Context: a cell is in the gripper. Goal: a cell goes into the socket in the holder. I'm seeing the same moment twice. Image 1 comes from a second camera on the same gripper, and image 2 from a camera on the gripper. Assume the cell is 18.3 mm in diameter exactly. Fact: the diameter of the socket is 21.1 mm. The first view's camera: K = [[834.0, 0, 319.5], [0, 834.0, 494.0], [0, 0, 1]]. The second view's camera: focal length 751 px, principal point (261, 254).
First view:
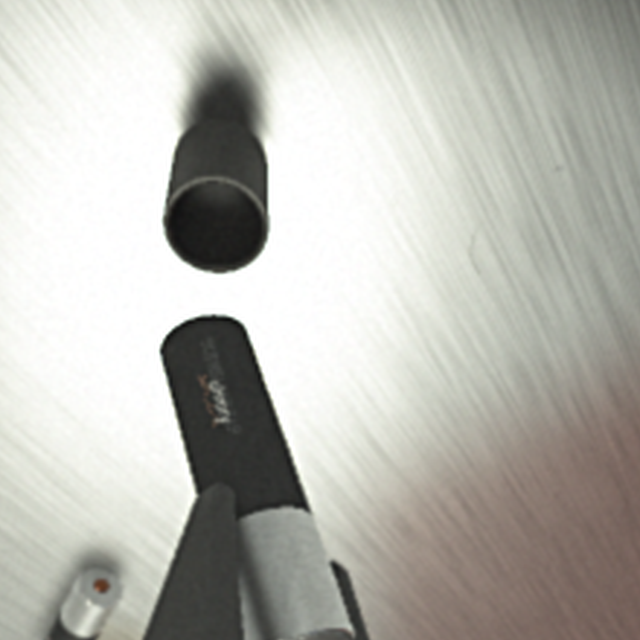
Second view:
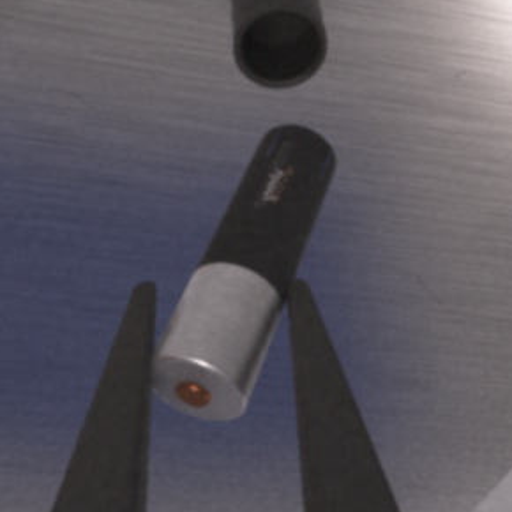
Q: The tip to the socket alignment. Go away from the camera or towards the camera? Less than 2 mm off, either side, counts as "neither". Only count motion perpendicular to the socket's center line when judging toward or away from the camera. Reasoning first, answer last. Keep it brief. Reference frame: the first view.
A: The first view: tip at (204, 344), socket at (216, 228)
The second view: tip at (297, 156), socket at (280, 49)
Let g be the gap along the axis, d the offset away from the first view's camera, and s the offset to the right in the first view
s ≈ -0.7 mm
In the first view it looks 21.4 mm out along the axis: 0.48 g + 0.88 d = 21.4
In the second view it looks 23.7 mm out along the axis: 0.52 g - 0.73 d + 0.44 s = 23.7
Solving: g = 45.5 mm, d = -0.5 mm
Answer: neither
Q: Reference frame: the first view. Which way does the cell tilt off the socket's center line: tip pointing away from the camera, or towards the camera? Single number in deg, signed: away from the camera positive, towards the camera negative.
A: -12
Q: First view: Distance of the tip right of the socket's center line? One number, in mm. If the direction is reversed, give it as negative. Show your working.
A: Tip at (204, 344), socket at (216, 228)
Gap along the axis ≈ 45.3 mm
Pushed straight in, it lands at (213, 226)
Its miss has a component of 3.0 px left
Scale that way ≈ 4.39 px/mm
Offset = 3.0 / 4.39 = 0.7 mm
Answer: -0.7
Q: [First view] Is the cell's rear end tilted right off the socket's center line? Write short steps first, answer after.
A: Tip at (204, 344)
50 mm back along its center line: (274, 572)
If it were straight, that would be at (189, 541)
The difference has a component of 90.2 px right
At about 6.33 px/mm, that's 90.2 / 6.33 = 14.2 mm
Its rear end leans asin(14.2 / 50) = 16° that way, so its tip points left
Answer: Yes
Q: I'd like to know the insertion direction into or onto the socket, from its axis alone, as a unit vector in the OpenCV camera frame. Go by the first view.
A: [-0.05, -0.72, 0.69]
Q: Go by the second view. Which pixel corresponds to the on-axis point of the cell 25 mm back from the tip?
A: (264, 231)
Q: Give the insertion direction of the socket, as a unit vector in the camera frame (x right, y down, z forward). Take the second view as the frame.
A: [-0.05, -0.72, 0.69]
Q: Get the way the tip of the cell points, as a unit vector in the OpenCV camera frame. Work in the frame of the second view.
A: [0.30, -0.70, 0.65]
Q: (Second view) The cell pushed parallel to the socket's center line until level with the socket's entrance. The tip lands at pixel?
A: (283, 49)
